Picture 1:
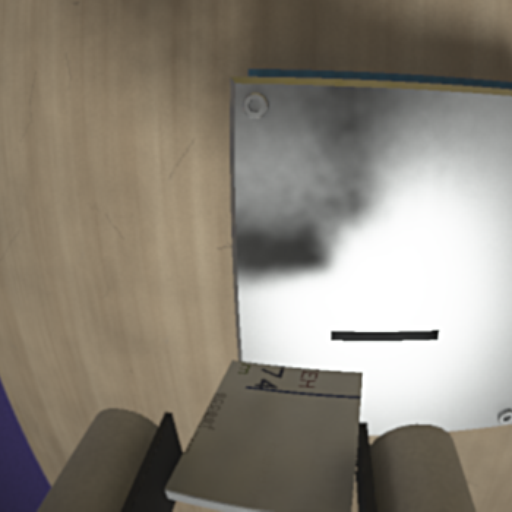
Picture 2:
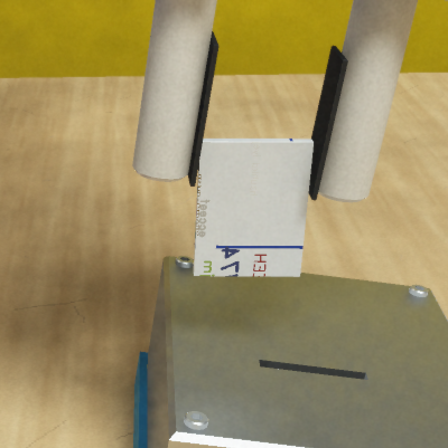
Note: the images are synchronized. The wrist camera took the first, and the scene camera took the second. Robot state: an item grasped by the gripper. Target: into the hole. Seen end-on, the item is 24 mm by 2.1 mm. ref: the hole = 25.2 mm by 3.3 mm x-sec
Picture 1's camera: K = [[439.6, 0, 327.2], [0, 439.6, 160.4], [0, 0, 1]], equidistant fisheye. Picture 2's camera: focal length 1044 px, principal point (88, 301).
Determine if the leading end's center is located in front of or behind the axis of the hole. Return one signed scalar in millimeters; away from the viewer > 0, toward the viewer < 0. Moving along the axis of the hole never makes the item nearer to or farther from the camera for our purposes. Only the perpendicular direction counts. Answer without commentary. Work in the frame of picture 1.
-6.8

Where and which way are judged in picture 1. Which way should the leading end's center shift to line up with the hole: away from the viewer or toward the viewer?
Away

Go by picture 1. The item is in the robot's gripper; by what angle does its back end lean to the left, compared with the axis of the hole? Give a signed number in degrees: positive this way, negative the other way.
+6

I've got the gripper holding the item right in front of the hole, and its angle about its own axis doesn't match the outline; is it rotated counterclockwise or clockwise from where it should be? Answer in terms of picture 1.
It's rotated 2° counterclockwise from where it should be.

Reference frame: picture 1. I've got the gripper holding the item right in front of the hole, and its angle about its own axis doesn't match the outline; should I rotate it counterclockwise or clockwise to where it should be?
Rotate it 2° clockwise.
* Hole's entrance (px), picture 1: (385, 336)
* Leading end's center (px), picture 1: (296, 370)
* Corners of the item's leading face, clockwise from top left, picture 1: (232, 359), (363, 370), (363, 379), (233, 368)
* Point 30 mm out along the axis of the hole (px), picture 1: (405, 428)
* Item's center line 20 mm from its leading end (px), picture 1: (273, 450)
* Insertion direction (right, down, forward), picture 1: [0.00, -0.19, 0.98]
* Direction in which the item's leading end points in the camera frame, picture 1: [0.11, -0.19, 0.98]
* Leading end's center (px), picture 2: (246, 274)
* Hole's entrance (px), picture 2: (313, 369)
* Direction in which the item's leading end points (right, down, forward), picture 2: [0.00, 0.89, 0.46]
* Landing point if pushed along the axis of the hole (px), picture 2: (231, 349)
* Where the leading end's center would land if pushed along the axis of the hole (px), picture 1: (302, 316)

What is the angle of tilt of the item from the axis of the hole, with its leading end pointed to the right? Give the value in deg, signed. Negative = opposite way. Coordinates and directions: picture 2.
+6

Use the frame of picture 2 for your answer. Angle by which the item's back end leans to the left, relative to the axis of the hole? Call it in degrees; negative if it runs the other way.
+6
